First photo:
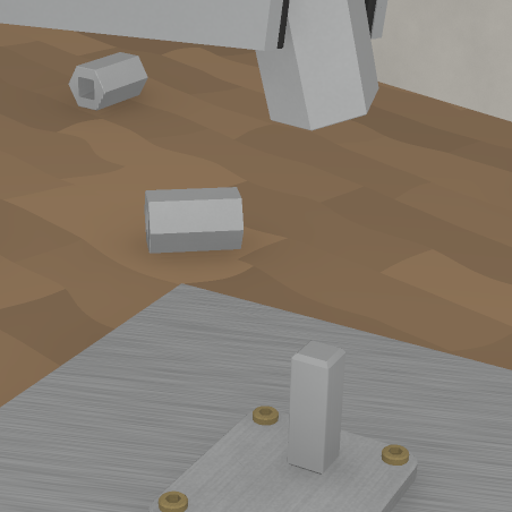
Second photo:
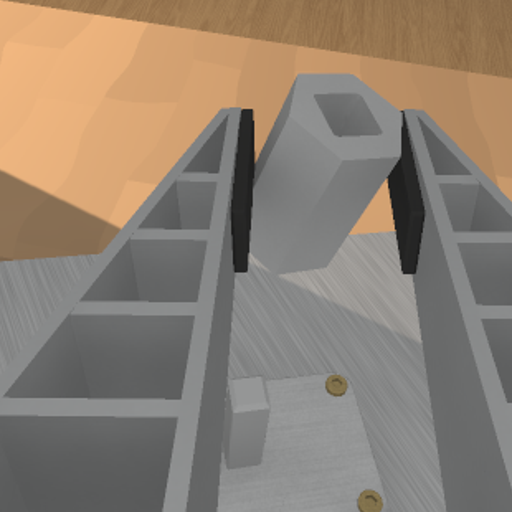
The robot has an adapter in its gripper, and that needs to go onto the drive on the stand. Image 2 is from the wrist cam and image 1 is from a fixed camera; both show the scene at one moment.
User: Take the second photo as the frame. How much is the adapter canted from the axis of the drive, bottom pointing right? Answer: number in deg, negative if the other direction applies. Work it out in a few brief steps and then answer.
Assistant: Bottom at (282,230)
30 mm back along its center line: (340,128)
If it were straight, that would be at (300,110)
The difference has a component of 41.8 px right
At about 5.76 px/mm, that's 41.8 / 5.76 = 7.3 mm
Its rear end leans asin(7.3 / 30) = 14° that way, so its bottom points left
Final answer: -14
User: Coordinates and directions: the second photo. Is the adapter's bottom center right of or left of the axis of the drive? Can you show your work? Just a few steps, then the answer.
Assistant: Bottom at (282,230), drive at (249,390)
Gap along the axis ≈ 57.0 mm
Pushed straight on, it lands at (258,390)
Its miss has a component of 9.3 px right
Scale that way ≈ 4.03 px/mm
Offset = 9.3 / 4.03 = 2.3 mm
Final answer: Right
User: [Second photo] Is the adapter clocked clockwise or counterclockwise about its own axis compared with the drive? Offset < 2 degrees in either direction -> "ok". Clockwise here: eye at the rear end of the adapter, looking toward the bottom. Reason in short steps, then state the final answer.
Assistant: Across its bottom, its midline runs from (233,235) to (328,225)
Matched to the drive, that would run from (231,226) to (331,233)
So it's rolled about 11° counterclockwise
Final answer: Counterclockwise
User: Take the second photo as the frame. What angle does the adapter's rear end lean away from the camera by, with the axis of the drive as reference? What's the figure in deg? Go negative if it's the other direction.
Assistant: -5
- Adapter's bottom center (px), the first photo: (325,105)
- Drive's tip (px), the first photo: (318,350)
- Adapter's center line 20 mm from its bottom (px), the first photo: (306,9)
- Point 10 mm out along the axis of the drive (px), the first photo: (321,310)
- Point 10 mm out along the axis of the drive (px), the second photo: (252,367)
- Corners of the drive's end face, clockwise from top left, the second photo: (231,378), (262,375), (267,403), (235,407)
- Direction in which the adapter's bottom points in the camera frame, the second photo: [-0.34, 0.67, 0.66]
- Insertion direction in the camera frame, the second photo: [-0.11, 0.78, 0.62]
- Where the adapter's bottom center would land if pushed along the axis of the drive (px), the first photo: (313,354)
